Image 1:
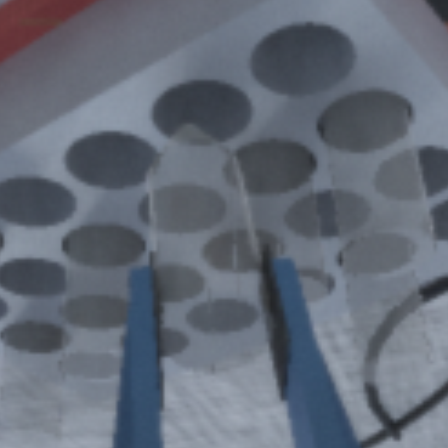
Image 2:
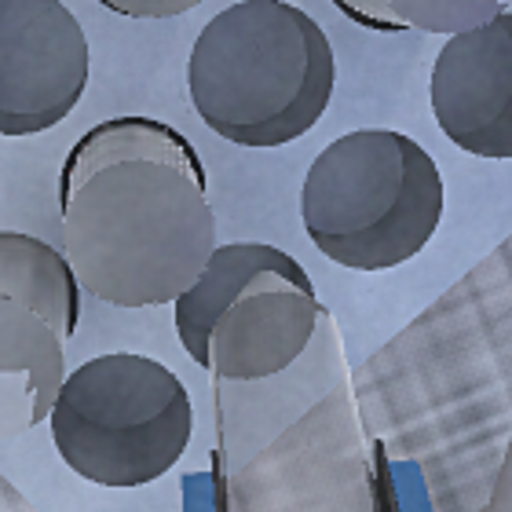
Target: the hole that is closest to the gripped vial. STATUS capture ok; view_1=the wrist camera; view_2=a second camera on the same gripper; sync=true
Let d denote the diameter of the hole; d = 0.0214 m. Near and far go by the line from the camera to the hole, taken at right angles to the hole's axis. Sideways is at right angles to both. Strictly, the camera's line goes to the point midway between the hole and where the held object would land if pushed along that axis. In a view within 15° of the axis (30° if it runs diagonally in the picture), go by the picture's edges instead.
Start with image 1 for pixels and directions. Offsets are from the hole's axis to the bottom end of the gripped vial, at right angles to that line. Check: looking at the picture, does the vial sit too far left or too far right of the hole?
Too far left
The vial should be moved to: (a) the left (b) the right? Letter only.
b
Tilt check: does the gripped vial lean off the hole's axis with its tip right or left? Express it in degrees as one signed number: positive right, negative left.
-3
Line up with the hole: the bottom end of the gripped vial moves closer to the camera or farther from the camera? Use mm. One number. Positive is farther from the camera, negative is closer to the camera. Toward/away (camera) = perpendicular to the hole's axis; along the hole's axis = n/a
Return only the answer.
-4.4
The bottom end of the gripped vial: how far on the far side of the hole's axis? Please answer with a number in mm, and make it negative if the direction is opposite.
4.4
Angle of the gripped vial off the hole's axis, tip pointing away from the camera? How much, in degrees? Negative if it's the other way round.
19
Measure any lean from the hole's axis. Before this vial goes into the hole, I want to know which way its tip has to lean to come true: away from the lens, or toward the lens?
Toward the lens
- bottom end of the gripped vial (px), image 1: (187, 133)
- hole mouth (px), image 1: (202, 113)
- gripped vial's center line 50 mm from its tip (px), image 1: (210, 290)
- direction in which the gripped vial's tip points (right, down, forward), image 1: [-0.05, -0.52, 0.85]
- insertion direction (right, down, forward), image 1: [-0.01, -0.77, 0.64]
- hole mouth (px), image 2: (245, 311)
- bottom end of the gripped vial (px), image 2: (265, 283)
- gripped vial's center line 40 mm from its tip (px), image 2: (291, 455)
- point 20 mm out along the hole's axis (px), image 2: (261, 348)
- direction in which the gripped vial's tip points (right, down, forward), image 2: [-0.05, -0.52, 0.85]
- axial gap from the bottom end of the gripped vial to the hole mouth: 1.4 mm
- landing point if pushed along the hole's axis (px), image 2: (264, 280)
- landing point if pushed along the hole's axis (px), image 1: (187, 128)
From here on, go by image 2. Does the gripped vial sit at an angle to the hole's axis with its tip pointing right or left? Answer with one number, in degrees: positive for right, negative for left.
9
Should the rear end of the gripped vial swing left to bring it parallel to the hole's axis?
no
